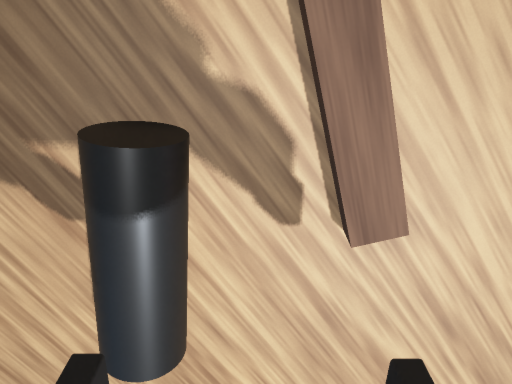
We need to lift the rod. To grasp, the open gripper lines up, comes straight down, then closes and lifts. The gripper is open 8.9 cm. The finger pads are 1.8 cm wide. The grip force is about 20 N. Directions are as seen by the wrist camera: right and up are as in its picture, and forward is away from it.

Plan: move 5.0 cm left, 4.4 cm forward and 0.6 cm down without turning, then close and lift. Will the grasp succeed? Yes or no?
No

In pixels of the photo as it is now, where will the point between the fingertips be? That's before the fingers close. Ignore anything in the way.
(134, 344)

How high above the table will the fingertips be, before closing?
3.9 cm

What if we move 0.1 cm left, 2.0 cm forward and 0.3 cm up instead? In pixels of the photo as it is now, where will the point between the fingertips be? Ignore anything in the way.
(245, 344)

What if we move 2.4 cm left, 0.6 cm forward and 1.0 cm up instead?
(178, 341)

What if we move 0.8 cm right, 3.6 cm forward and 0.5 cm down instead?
(268, 349)

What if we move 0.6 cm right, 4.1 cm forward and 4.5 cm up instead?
(262, 228)
